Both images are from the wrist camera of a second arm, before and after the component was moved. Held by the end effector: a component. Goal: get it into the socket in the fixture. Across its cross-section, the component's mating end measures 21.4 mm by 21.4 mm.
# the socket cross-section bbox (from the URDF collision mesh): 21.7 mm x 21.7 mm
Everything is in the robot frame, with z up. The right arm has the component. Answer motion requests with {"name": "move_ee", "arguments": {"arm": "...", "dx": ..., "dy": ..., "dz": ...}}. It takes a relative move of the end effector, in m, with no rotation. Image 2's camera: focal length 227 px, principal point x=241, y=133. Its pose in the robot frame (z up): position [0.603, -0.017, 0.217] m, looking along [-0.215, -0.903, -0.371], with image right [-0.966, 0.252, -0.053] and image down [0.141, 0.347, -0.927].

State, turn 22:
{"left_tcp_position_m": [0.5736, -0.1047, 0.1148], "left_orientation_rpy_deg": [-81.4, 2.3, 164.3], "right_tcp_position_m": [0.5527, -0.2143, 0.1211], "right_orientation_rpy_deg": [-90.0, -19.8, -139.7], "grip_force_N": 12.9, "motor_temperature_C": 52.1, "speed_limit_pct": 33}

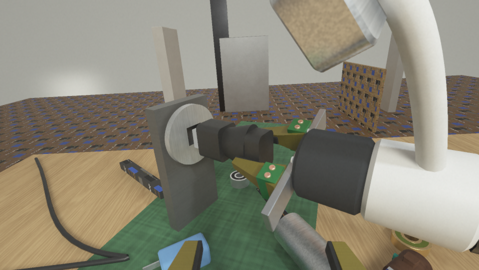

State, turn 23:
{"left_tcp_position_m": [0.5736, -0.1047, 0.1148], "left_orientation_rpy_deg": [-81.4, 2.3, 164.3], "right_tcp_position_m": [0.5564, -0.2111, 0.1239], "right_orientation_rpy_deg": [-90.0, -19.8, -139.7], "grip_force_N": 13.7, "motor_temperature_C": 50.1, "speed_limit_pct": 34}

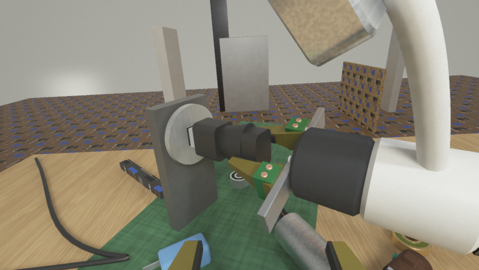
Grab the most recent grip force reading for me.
13.7 N
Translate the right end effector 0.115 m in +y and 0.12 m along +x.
{"name": "move_ee", "arguments": {"arm": "right", "dx": 0.1200, "dy": 0.1150, "dz": 0.0000}}
